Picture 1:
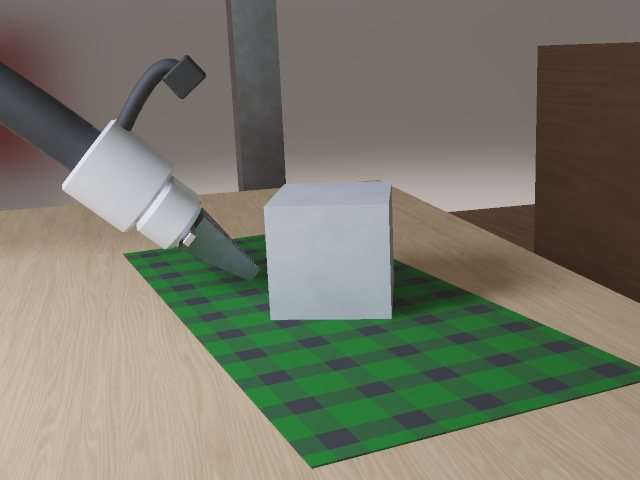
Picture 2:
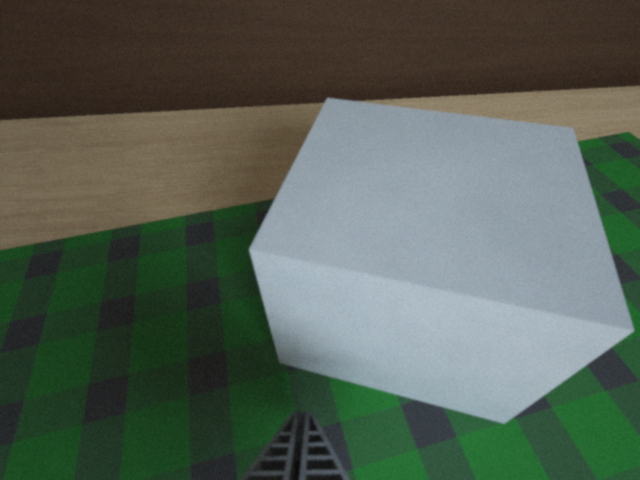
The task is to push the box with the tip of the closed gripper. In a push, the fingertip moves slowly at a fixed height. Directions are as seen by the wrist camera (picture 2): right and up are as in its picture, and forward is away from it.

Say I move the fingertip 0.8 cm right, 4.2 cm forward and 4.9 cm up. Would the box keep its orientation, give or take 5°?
No.

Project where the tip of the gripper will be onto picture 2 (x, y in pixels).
[321, 294]

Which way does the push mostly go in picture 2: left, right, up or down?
up

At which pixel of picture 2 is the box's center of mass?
[413, 255]

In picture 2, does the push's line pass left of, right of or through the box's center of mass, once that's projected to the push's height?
Left of it

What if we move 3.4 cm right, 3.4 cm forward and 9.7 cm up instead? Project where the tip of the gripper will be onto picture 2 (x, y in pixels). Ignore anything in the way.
[372, 203]

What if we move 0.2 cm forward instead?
[303, 423]

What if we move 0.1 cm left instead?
[301, 426]
